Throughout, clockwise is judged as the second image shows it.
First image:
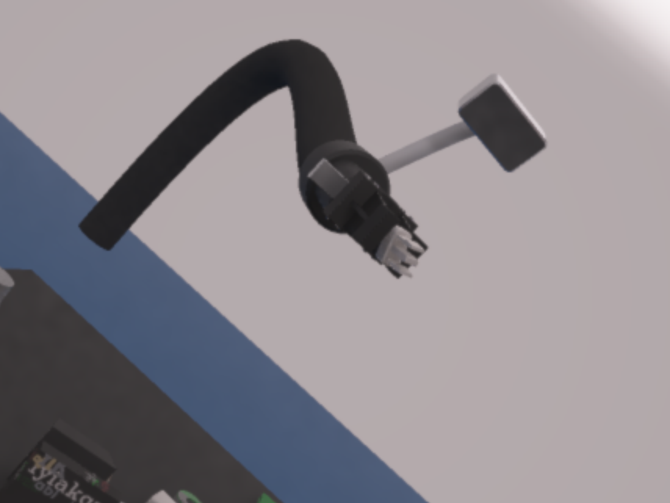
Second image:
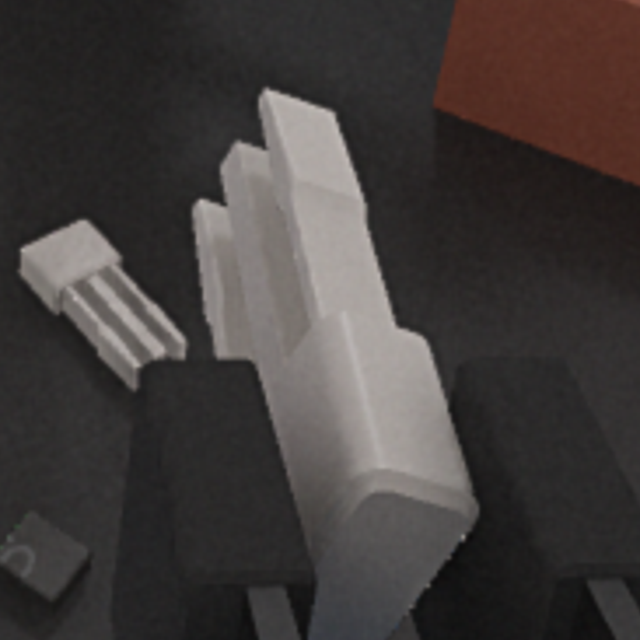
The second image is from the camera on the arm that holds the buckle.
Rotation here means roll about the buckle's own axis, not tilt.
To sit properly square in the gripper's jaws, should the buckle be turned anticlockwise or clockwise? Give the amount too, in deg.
19 degrees anticlockwise
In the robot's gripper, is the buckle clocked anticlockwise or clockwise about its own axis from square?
Clockwise
